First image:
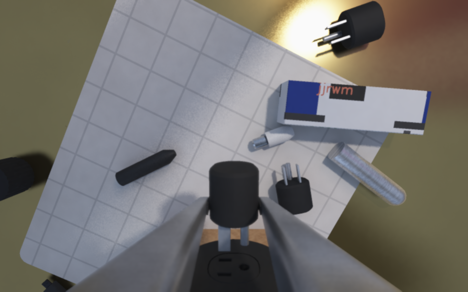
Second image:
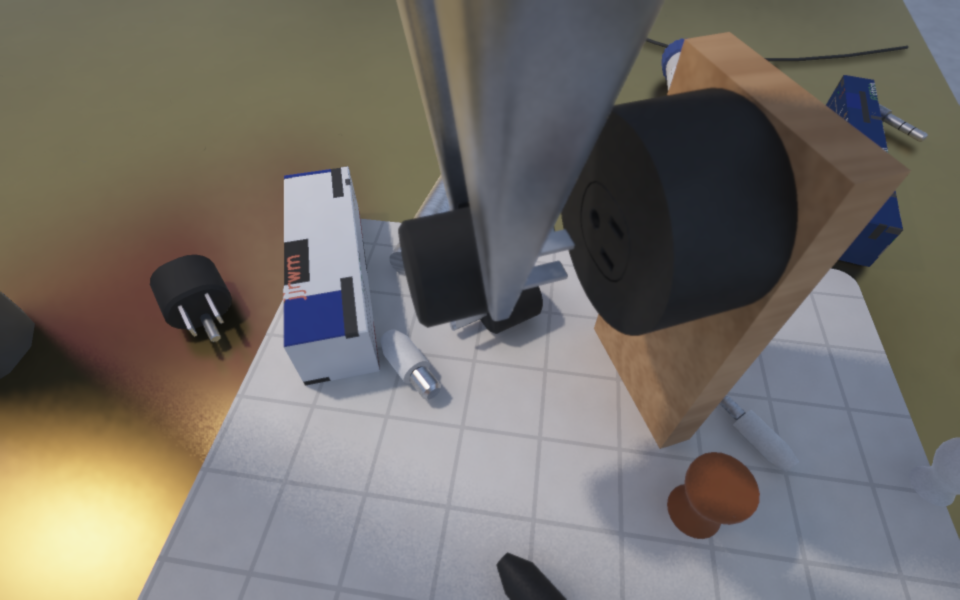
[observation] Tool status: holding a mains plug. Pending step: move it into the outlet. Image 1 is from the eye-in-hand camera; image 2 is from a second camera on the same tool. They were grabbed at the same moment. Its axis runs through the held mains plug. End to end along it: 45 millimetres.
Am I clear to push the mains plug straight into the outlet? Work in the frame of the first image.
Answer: Yes. It's lined up and straight, so guide it straight in.
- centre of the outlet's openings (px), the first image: (233, 266)
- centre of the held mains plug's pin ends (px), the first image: (234, 244)
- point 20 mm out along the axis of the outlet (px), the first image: (233, 233)
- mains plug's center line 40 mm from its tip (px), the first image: (233, 175)
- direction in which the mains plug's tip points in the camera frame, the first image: [0.00, 0.99, 0.16]
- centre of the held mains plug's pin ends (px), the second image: (560, 242)
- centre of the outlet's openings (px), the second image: (603, 232)
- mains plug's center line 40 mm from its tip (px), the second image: (425, 273)
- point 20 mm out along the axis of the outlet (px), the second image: (540, 247)
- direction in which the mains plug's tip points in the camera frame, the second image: [0.95, -0.23, 0.19]
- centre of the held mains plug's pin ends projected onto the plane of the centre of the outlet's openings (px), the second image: (603, 232)
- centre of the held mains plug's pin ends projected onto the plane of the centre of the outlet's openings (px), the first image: (234, 266)
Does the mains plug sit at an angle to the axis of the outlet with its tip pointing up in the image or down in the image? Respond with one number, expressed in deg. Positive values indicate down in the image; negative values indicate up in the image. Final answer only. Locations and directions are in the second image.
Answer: 0
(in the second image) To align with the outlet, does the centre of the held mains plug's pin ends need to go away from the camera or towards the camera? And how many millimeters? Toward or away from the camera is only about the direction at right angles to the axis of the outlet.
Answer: towards, 0.1 mm
